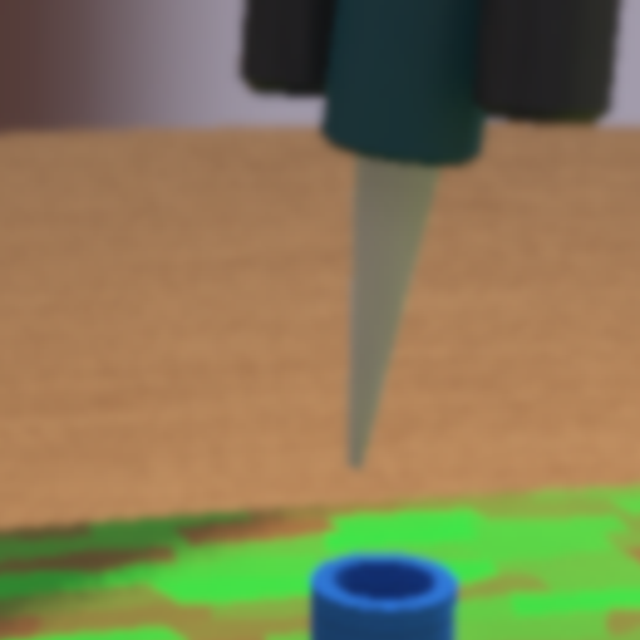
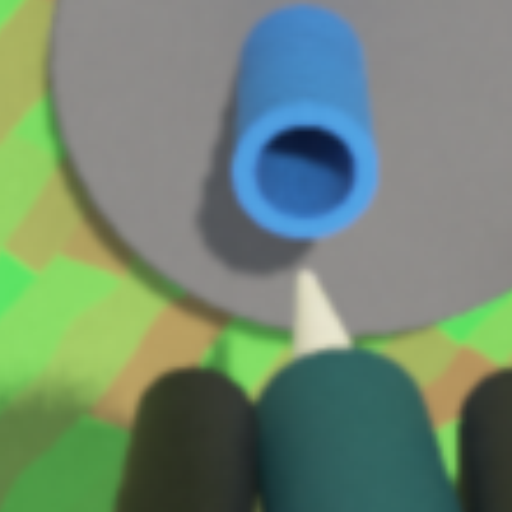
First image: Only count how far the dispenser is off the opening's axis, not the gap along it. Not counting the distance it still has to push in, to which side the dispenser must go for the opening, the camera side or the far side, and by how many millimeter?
To the far side, 5.2 mm.
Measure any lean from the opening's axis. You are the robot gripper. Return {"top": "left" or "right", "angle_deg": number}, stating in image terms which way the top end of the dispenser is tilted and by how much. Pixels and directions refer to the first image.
{"top": "right", "angle_deg": 5}
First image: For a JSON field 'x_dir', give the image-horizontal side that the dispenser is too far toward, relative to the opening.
left
